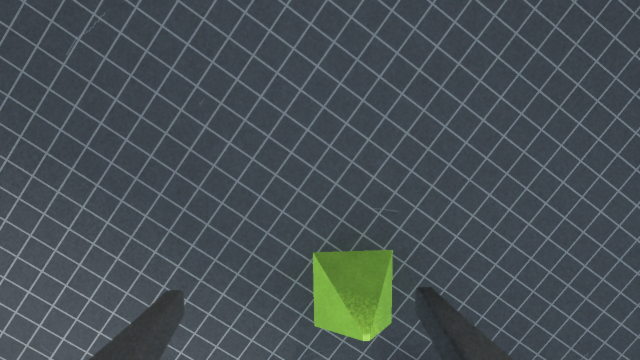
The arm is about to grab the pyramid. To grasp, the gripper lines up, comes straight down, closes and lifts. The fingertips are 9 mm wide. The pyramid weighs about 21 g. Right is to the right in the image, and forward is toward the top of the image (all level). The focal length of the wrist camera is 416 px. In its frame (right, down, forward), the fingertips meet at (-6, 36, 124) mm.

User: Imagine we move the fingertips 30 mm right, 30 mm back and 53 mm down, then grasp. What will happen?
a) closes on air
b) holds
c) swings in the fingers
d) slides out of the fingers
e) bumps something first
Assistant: b

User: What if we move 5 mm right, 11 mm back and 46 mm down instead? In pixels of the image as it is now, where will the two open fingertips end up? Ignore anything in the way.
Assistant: (229, 272) and (396, 270)

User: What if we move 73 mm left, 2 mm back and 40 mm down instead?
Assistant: (20, 260) and (203, 258)
